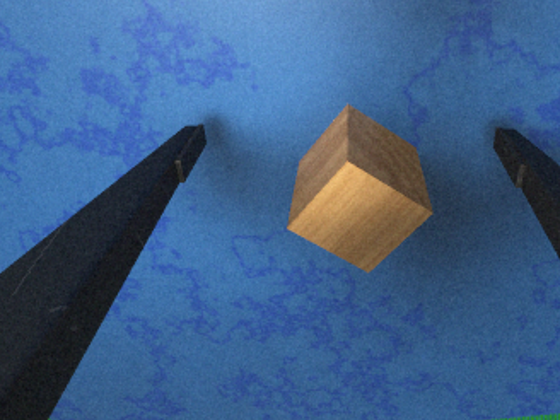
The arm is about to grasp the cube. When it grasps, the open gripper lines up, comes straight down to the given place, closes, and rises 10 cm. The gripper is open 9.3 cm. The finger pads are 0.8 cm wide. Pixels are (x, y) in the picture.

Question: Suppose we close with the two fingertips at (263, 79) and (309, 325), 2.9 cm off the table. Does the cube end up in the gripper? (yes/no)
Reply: no
